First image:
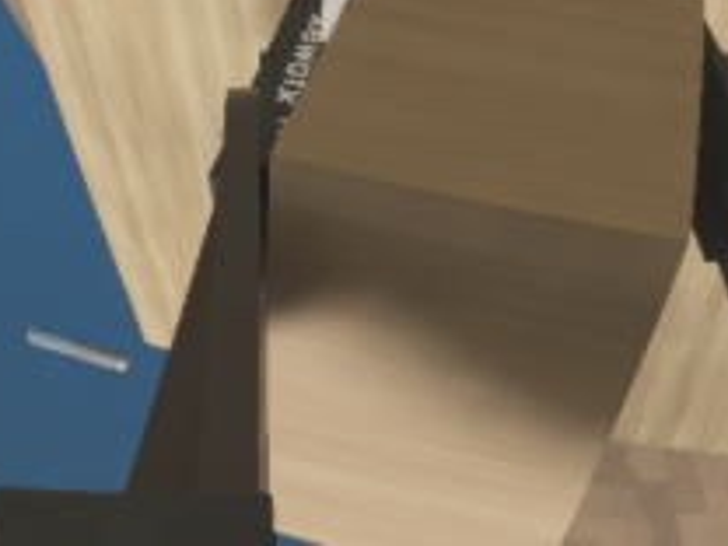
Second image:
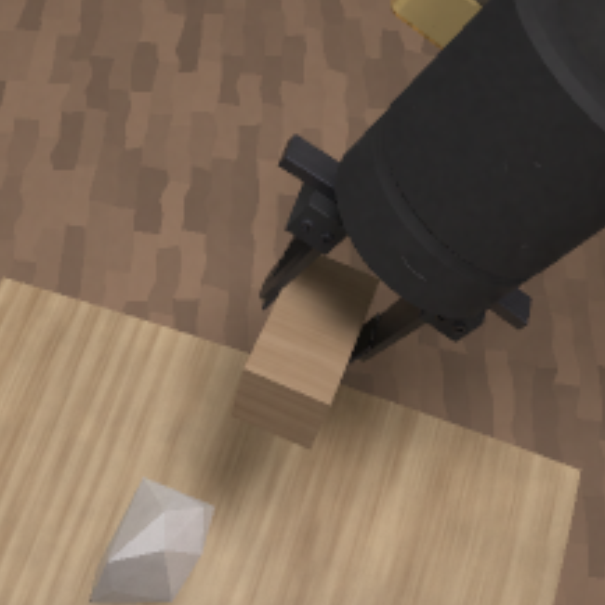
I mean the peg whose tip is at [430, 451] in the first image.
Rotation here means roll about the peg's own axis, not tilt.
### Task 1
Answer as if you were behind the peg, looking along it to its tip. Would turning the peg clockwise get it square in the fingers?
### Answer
no
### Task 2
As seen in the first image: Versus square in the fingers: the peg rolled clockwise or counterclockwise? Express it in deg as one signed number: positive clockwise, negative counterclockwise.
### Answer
20
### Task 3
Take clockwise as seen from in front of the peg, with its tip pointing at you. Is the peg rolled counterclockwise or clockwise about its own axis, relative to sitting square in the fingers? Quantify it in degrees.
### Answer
counterclockwise, 20°
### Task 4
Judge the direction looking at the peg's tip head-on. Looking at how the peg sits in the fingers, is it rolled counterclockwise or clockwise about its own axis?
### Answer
counterclockwise
